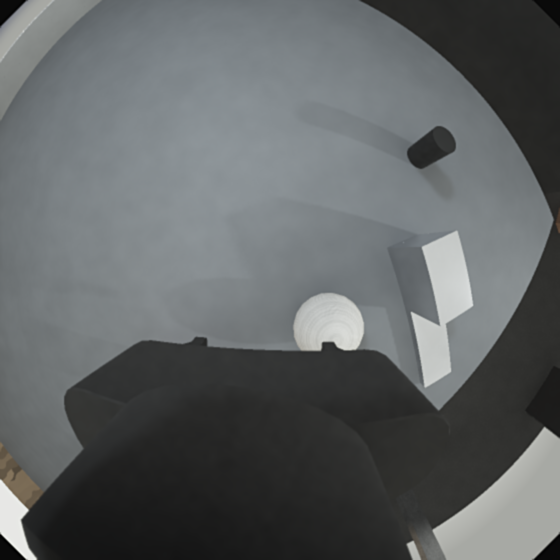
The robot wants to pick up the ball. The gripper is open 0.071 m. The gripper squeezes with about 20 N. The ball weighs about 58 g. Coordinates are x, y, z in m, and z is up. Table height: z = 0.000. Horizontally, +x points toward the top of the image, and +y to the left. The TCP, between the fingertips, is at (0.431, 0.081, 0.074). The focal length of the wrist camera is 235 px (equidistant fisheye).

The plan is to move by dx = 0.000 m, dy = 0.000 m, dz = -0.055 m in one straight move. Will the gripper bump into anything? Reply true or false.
true

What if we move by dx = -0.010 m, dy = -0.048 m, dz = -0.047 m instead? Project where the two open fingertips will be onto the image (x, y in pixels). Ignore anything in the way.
(282, 334) and (366, 333)

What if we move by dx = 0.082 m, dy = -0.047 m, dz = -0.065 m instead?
(282, 221) and (363, 225)

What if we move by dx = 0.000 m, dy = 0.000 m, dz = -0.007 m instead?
(210, 339) and (319, 343)

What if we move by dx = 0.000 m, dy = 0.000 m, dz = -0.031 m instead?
(219, 328) and (314, 331)

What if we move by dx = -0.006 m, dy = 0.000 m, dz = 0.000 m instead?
(208, 352) and (320, 356)

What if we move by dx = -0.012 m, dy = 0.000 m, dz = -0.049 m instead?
(226, 335) and (311, 337)

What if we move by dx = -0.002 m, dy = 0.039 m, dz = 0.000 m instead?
(155, 341) and (258, 350)

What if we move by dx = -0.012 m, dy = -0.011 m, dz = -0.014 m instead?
(230, 352) and (333, 354)
